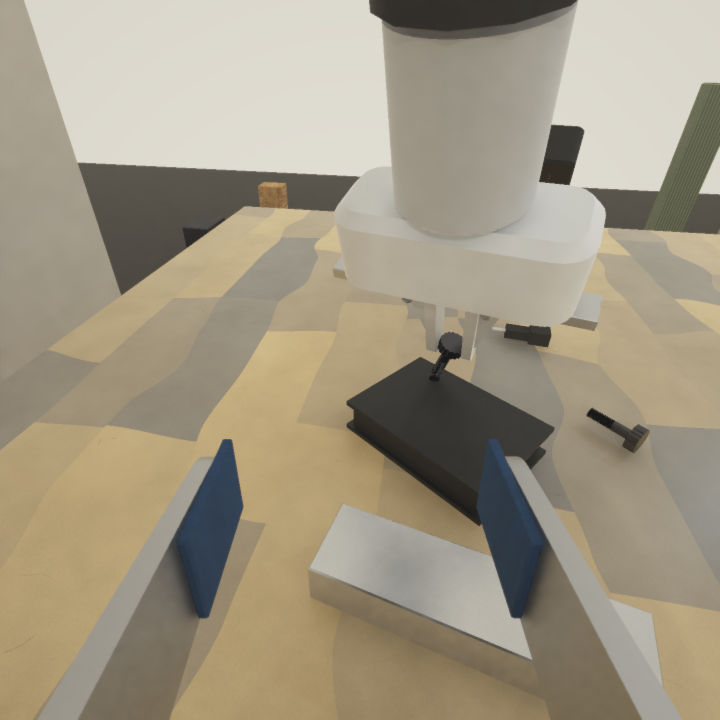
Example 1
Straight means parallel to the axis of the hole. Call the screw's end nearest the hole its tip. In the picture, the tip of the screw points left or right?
left
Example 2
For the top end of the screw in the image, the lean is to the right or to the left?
right
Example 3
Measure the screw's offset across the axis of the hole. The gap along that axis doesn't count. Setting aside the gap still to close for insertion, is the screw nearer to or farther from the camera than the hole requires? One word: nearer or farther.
farther
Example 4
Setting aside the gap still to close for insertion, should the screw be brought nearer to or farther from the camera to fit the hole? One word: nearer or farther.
nearer
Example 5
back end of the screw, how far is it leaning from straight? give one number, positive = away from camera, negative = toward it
-16°
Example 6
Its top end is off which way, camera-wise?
Toward the camera.
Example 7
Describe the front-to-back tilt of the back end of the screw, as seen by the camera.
Leaning toward the camera
